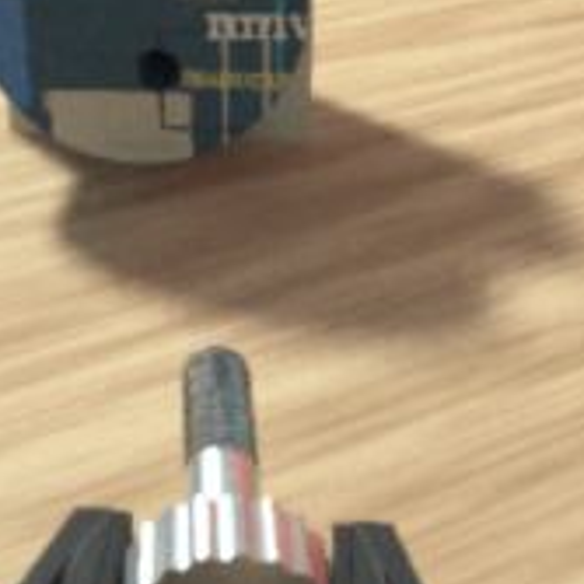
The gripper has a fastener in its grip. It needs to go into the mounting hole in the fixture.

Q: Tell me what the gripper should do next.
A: Swing the fastener's rear end 8 degrees left, pivoting on its tip. Move the fastener 17.5 mm left and 3.6 mm towards the camera. Then slide it straight in.
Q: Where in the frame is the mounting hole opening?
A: [157, 71]
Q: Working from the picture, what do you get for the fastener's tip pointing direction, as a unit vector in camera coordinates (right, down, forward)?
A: [-0.03, -0.39, 0.92]
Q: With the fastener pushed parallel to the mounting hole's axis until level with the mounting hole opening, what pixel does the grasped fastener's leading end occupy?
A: [252, 114]
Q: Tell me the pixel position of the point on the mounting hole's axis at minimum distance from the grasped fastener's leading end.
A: [74, 309]
